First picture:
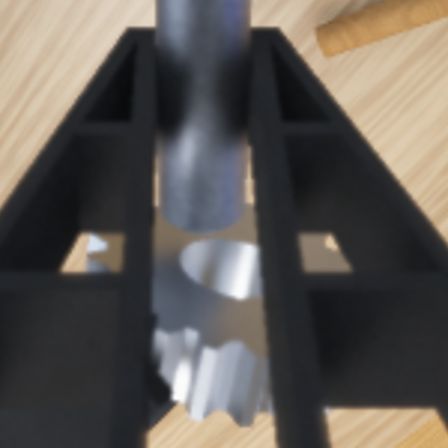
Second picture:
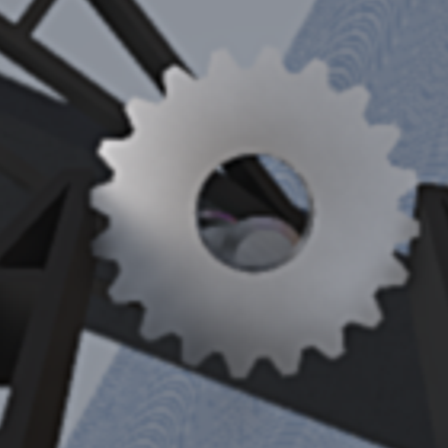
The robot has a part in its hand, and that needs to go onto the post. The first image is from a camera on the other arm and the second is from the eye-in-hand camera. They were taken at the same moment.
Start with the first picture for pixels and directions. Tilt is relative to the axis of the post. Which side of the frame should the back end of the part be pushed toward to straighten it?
Right
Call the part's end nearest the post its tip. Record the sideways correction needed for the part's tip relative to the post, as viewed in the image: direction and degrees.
Left, 10°
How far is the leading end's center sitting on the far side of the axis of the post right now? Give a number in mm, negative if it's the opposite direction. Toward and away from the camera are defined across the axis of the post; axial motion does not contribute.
-6
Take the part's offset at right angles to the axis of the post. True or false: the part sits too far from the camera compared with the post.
False
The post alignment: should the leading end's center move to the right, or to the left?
left
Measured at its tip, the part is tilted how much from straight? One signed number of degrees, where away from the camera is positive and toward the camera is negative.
+6°
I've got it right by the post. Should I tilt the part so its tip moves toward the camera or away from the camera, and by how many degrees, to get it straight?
Tip toward the camera, 6°
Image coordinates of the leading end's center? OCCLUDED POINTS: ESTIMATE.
(232, 267)
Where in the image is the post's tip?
(202, 216)
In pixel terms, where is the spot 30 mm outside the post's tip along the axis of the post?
(201, 384)
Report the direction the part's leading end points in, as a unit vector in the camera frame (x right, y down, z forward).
[0.17, -0.93, -0.34]
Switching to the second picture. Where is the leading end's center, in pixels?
(253, 210)
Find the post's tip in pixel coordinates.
(265, 262)
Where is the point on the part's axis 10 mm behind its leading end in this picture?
(254, 213)
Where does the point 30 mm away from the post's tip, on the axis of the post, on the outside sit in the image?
(326, 259)
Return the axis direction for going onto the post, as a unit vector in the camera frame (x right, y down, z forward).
[-0.20, 0.04, 0.98]
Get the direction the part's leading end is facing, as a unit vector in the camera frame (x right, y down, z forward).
[-0.02, -0.05, 1.00]
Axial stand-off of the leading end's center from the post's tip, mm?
4 mm
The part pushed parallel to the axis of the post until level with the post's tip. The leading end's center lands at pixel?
(246, 211)
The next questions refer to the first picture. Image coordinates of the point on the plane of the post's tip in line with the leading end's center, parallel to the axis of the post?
(233, 241)
